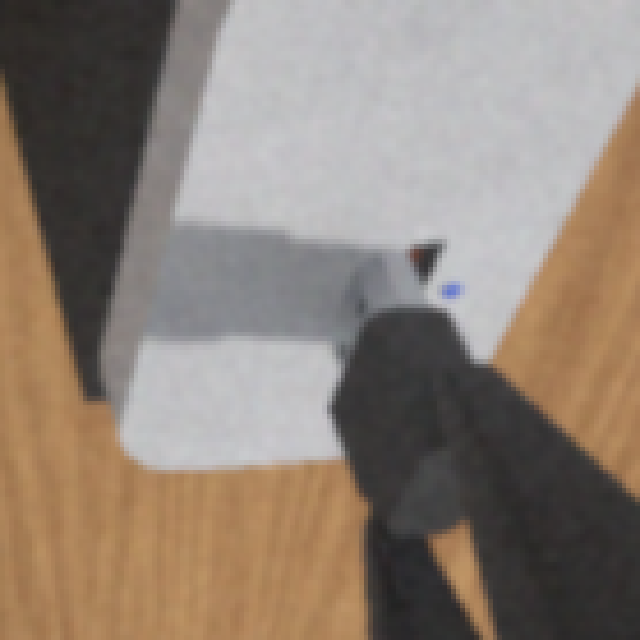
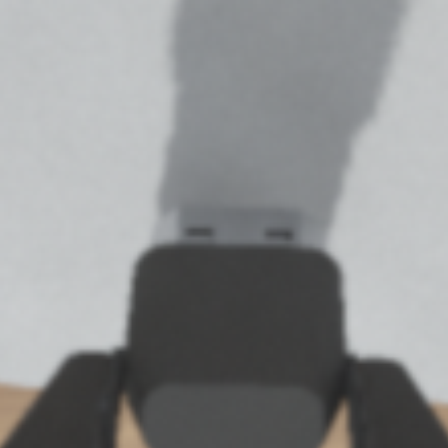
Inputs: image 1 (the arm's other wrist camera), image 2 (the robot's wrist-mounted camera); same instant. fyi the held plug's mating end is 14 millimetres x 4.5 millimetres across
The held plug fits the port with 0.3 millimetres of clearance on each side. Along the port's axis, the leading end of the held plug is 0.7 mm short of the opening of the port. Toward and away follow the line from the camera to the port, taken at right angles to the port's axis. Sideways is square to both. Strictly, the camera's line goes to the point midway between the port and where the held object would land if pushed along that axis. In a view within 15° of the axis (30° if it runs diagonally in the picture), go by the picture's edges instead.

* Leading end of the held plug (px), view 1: (361, 303)
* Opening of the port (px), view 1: (399, 293)
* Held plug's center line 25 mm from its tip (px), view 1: (437, 483)
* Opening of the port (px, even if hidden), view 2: (244, 266)
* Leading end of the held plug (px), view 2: (239, 229)
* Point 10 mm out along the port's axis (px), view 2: (231, 340)
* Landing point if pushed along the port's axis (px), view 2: (240, 225)
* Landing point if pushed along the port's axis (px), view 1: (359, 298)
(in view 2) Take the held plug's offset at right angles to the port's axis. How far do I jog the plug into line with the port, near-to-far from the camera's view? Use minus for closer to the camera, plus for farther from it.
+4.0 mm
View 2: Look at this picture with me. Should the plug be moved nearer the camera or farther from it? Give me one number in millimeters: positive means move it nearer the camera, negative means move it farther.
-4.0 mm
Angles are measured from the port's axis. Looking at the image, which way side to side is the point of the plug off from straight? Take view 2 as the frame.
Left
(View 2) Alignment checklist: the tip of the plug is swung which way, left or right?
left
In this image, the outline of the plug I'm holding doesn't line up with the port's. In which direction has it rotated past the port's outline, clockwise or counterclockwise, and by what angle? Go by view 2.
Clockwise, 3°.
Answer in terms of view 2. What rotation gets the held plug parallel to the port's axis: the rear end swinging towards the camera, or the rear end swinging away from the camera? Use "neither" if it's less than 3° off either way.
Away
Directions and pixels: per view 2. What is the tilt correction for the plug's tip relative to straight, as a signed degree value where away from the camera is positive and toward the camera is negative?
-4°
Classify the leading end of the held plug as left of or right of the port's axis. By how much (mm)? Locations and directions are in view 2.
Left, 0.9 mm
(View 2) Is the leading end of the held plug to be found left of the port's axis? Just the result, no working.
Yes
